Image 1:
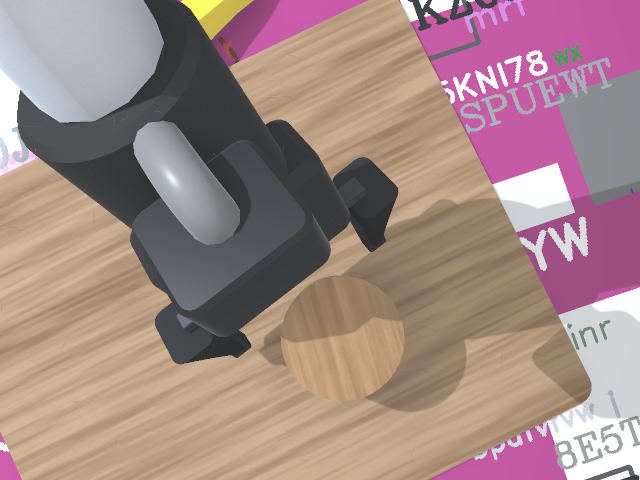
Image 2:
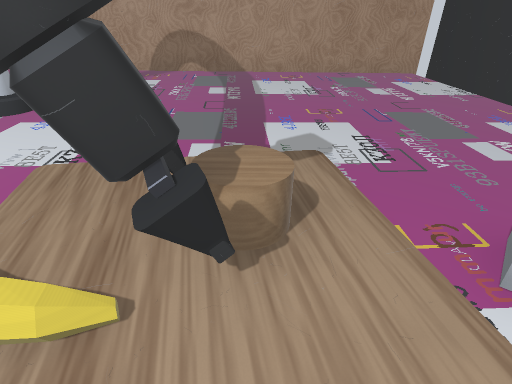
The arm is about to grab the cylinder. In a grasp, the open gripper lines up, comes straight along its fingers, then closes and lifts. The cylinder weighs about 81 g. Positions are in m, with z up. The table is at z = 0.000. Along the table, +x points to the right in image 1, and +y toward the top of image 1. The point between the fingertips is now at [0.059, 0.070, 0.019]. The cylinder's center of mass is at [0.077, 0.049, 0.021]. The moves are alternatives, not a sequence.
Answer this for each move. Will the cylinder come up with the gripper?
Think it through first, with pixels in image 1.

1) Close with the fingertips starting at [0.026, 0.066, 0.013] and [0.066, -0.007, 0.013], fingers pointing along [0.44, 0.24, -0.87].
Open fingertips: [250, 300] and [320, 431]
Their height above the table: 0.013 m
Way in: clear.
Between the pads: nothing. They close 0.002 m to the side of it.
Answer: No

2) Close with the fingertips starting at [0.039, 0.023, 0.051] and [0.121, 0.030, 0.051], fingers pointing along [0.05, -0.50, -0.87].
Open fingertips: [265, 392] and [432, 377]
Their height above the table: 0.051 m
Way in: clear.
Between the pads: nothing. They close 0.007 m short of it.
Answer: No
